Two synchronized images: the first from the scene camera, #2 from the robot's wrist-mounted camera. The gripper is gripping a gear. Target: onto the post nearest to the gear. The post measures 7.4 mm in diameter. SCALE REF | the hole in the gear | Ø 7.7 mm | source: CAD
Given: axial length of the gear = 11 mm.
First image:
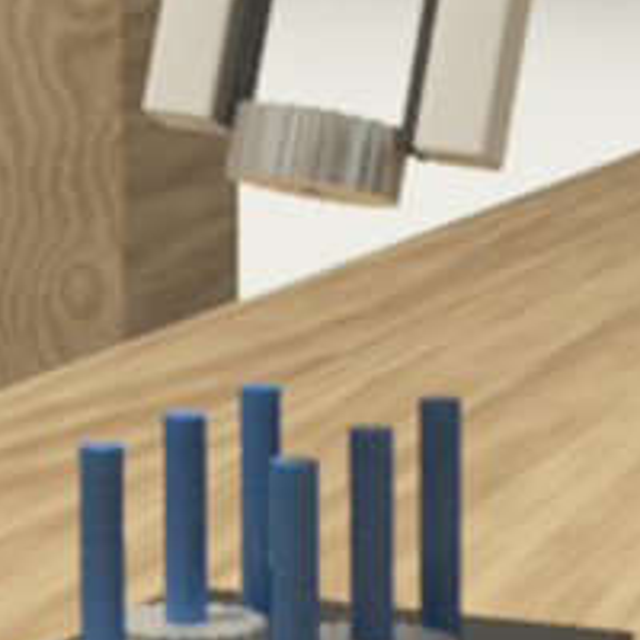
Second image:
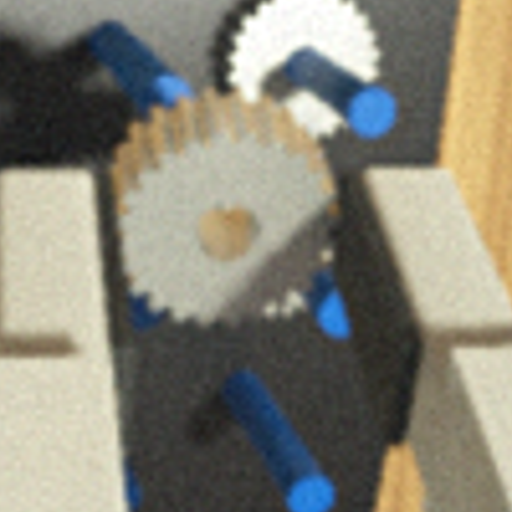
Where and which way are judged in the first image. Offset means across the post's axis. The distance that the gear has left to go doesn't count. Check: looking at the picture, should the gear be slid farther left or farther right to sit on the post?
Farther left
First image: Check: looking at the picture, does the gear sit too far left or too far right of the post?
Too far right
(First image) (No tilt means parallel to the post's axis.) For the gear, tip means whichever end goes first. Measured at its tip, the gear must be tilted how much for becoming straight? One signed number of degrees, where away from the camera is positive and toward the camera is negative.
+13°
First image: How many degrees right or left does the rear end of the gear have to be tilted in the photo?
10° left.
